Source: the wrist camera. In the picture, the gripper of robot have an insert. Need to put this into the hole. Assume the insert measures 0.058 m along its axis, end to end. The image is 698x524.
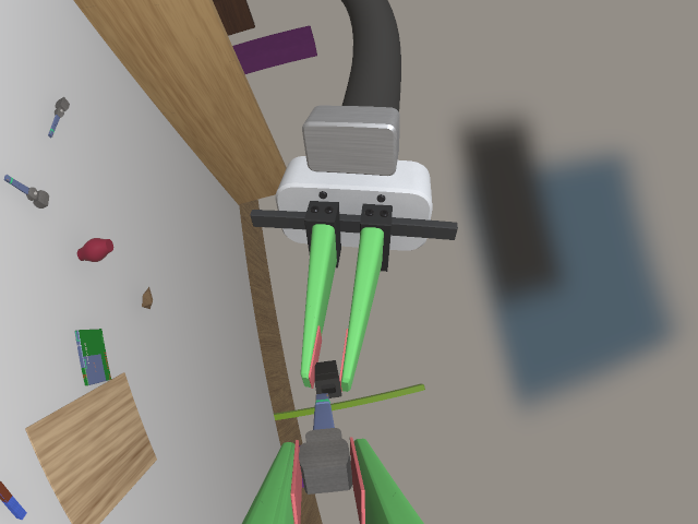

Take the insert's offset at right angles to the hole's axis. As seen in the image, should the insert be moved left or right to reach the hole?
Right
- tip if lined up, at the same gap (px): (328, 391)
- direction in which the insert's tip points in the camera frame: [-0.06, -0.03, 1.00]
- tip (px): (322, 397)
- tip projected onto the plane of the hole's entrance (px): (322, 394)
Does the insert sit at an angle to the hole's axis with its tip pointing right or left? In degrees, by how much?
right, 1°
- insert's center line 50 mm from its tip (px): (325, 465)
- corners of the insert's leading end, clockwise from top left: (315, 394), (328, 392), (329, 400), (316, 402)
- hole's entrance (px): (328, 389)
